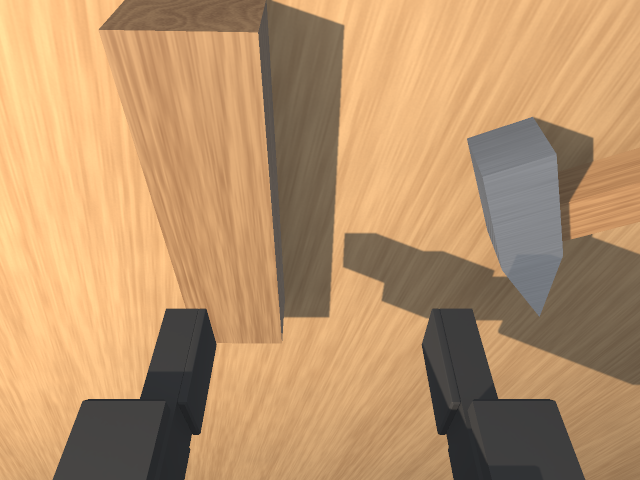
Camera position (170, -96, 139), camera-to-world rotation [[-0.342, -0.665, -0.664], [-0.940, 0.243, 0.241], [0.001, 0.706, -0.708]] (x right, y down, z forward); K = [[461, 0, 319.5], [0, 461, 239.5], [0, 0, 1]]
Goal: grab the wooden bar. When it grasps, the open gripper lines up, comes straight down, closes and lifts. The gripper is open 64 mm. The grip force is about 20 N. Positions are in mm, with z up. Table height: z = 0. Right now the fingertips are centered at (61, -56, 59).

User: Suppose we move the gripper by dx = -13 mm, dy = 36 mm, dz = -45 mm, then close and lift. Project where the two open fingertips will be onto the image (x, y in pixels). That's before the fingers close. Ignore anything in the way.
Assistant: (167, 268) and (325, 268)

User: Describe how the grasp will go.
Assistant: It's held firmly, and lifts cleanly.
